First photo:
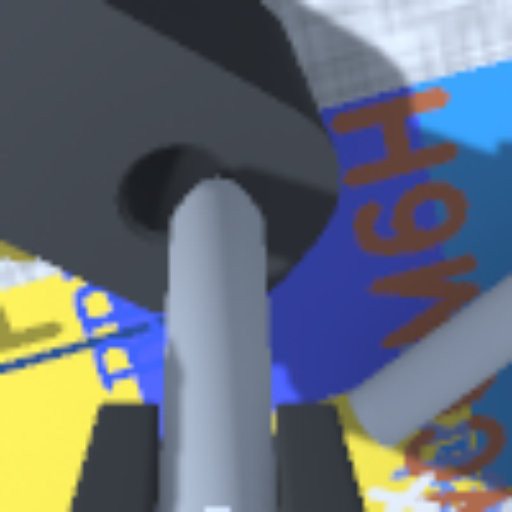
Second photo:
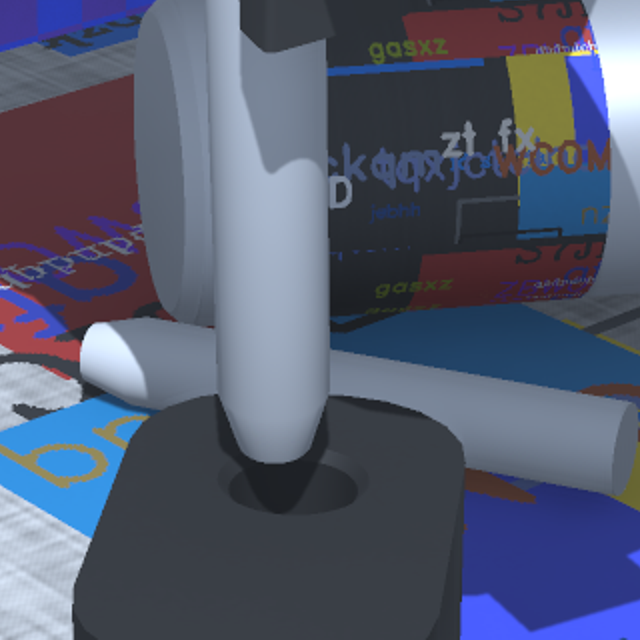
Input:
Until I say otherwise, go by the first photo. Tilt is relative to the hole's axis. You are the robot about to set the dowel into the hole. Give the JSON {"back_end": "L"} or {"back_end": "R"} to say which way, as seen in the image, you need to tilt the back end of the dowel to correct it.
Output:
{"back_end": "R"}
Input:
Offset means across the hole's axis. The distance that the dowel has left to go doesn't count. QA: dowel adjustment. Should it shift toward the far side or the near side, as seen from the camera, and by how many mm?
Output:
Near side, 1 mm
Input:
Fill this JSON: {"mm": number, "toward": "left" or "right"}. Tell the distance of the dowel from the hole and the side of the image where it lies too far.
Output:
{"mm": 4, "toward": "right"}
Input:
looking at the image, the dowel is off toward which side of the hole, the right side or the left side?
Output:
the right side
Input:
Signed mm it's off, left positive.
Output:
-4 mm
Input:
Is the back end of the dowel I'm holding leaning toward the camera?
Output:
Yes.
